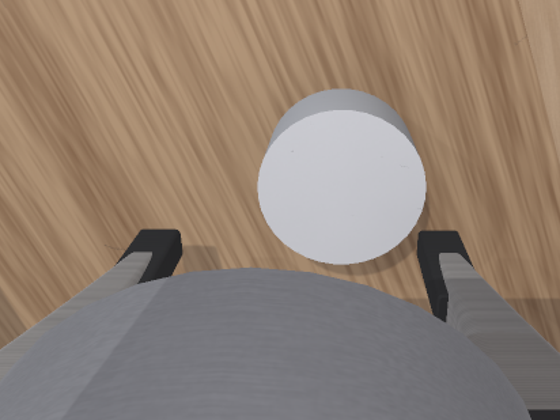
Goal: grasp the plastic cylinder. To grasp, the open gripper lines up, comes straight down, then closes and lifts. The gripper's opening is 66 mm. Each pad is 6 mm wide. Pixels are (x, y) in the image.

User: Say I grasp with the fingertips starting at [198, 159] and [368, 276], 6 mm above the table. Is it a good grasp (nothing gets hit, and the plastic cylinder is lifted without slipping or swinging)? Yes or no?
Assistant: No
